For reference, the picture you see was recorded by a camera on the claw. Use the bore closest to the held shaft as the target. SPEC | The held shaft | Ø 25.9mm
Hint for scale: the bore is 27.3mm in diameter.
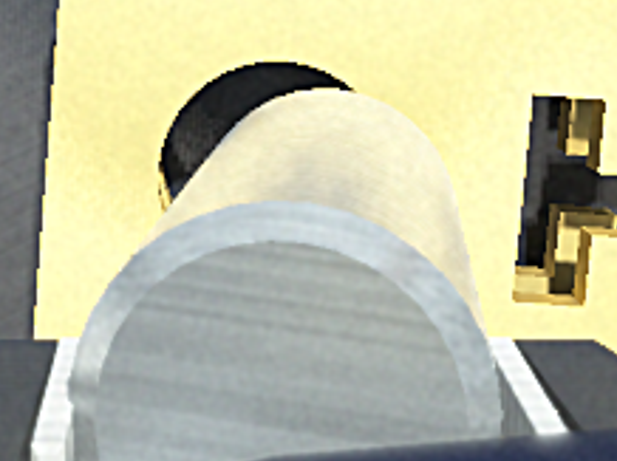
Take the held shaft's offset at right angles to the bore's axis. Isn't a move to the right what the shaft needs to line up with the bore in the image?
No
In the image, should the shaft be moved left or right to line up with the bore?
Left
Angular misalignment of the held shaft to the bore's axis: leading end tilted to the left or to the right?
right
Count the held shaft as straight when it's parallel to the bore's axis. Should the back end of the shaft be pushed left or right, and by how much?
Right, 7°
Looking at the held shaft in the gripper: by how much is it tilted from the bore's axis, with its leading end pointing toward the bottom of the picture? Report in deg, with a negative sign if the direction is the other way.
0
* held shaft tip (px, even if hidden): (326, 213)
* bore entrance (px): (275, 178)
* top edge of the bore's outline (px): (276, 60)
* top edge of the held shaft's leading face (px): (327, 106)
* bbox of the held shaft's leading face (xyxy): [219, 106, 435, 319]
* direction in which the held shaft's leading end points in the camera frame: [0.12, -0.08, 0.99]
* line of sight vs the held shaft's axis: 11°
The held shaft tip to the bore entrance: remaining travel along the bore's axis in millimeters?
Unclear from nearly end-on: about 14 to 33 mm. A side view would settle it.
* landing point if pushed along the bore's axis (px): (309, 177)
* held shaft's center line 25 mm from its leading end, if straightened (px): (352, 268)
